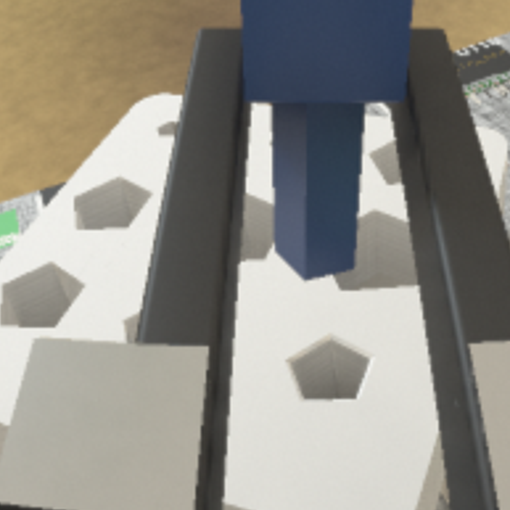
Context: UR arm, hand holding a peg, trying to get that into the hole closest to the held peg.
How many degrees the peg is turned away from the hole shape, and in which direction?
19.9° counterclockwise

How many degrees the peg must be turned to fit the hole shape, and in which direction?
19.9° clockwise

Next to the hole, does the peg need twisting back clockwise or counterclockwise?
clockwise

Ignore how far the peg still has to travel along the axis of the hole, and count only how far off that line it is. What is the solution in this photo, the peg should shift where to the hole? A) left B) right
A

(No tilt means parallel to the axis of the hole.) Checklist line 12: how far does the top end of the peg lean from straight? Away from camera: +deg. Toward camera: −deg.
-2.0°

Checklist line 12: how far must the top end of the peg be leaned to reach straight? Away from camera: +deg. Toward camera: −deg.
2.0°

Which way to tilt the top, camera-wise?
Away from the camera.

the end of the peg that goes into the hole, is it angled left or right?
left
